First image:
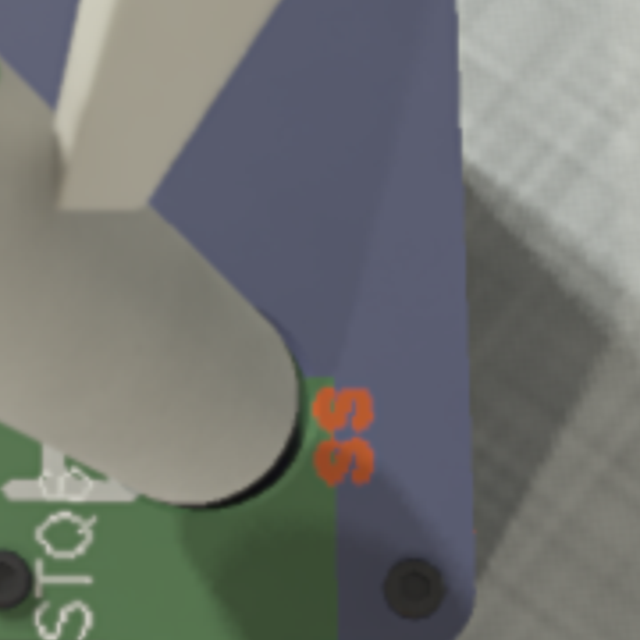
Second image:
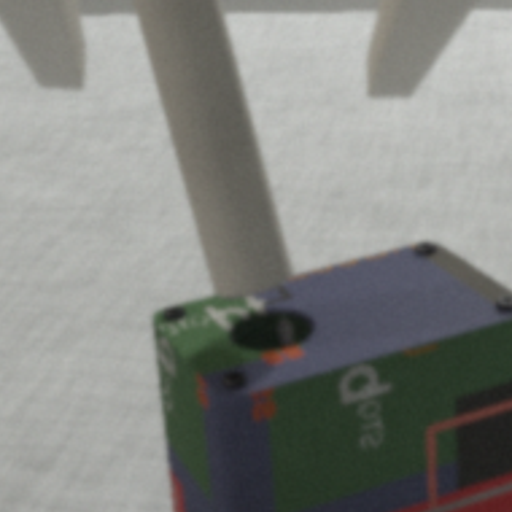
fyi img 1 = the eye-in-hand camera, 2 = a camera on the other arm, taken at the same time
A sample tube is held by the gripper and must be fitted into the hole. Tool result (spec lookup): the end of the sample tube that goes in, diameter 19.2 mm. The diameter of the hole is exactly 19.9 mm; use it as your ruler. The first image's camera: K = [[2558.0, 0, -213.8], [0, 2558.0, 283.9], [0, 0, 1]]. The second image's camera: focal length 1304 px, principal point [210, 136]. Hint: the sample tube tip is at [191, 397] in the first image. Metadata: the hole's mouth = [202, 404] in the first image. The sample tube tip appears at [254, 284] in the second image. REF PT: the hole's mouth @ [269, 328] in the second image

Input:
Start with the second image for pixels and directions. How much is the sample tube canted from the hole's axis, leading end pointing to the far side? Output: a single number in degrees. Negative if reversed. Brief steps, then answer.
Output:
If it were straight, the sample tube would be seen about 64° from end-on
It's seen about 74° from end-on
Its top leans 74 - 64 = 10° to the far side, so its leading end points to the near side
=> -10
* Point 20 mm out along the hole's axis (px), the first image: [206, 345]
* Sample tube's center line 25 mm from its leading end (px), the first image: [127, 351]
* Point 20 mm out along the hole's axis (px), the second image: [263, 251]
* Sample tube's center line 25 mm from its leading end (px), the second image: [226, 182]
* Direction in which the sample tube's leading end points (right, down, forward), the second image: [0.26, 0.95, 0.16]
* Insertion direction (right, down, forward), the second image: [0.08, 0.94, 0.33]
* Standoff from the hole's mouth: 11.7 mm
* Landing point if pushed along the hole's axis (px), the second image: [258, 329]
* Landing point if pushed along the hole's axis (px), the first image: [189, 429]

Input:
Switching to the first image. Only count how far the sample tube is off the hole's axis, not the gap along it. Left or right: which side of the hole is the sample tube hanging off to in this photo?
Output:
left
